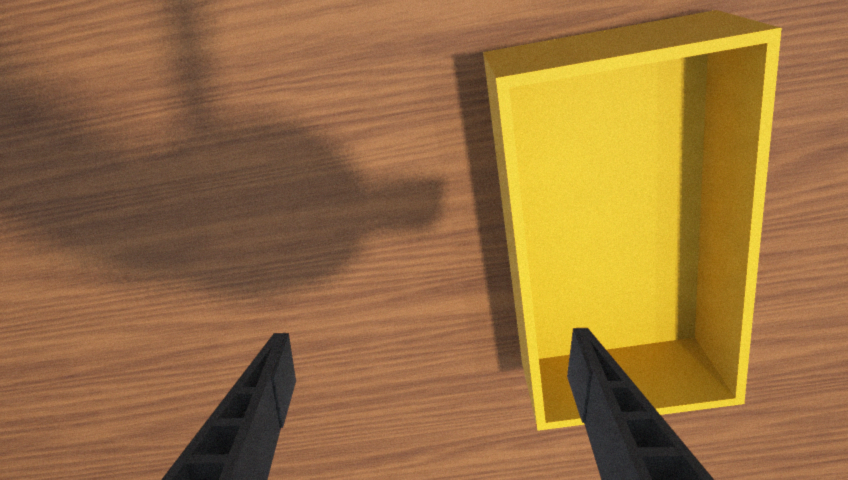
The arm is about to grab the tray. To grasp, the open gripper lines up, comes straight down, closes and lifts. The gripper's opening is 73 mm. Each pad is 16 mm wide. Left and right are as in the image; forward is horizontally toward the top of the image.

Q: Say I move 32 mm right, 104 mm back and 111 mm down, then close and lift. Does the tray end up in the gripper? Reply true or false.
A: false

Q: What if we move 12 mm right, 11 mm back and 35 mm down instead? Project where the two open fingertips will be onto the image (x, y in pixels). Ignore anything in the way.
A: (353, 316) and (577, 312)

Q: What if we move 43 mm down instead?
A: (318, 274) and (541, 270)
